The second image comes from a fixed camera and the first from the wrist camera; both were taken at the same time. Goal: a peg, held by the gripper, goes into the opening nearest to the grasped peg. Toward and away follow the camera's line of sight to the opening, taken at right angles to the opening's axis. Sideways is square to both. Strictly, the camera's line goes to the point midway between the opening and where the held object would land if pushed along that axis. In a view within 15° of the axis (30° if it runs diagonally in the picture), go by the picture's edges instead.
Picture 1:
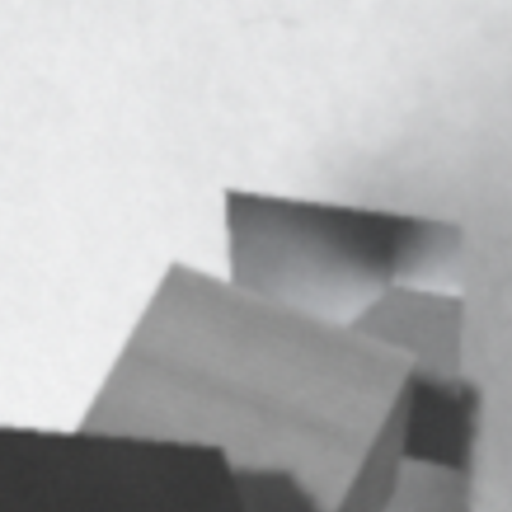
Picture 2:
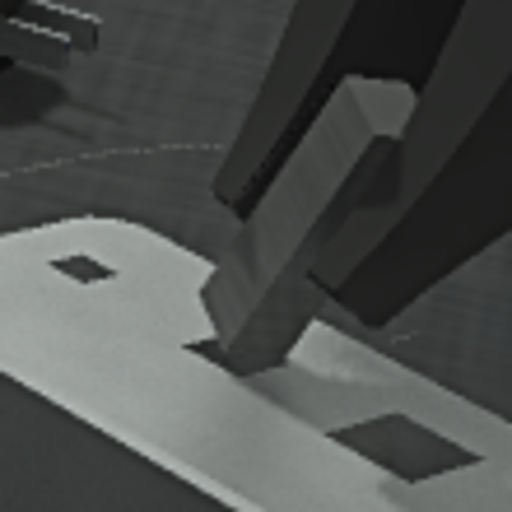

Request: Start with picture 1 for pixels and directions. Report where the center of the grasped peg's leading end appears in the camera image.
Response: (290, 378)

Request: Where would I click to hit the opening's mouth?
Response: (342, 329)

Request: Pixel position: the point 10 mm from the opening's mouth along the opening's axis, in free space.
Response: (215, 440)

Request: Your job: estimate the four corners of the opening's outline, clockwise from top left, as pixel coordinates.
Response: (224, 188), (462, 224), (459, 469), (239, 419)

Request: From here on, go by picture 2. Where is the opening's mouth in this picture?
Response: (237, 354)

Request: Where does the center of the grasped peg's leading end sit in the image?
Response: (242, 325)

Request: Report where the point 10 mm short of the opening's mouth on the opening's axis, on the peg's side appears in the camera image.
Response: (247, 286)

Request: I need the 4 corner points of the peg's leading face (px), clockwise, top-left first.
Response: (197, 293), (259, 298), (286, 357), (224, 352)

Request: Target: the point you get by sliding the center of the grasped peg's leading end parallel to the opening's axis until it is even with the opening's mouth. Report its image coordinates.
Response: (237, 354)

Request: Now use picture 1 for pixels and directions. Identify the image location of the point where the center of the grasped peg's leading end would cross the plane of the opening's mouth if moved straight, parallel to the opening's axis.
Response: (342, 332)

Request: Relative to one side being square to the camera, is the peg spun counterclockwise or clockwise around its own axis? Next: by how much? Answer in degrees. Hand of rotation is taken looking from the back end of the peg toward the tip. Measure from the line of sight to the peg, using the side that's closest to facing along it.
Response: counterclockwise, 13°

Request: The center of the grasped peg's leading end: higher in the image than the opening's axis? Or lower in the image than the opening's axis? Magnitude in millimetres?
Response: lower, 0.1 mm

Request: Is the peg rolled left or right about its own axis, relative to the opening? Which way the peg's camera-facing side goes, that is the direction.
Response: right

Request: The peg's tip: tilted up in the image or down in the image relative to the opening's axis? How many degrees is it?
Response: up, 18°

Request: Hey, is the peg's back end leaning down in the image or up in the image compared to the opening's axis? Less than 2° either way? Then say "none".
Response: down

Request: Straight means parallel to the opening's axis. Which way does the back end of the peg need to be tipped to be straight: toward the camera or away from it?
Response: The back end needs to be tipped toward the camera.

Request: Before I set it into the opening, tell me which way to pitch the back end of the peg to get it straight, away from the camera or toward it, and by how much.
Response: Toward the camera by 19°
